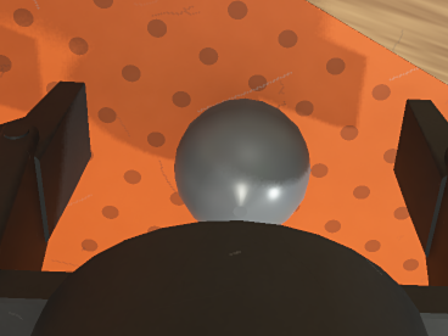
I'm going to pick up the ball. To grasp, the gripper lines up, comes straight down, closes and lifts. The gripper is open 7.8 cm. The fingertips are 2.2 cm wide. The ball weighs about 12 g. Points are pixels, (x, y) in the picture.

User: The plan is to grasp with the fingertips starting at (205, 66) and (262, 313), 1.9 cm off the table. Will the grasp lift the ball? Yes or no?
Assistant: Yes
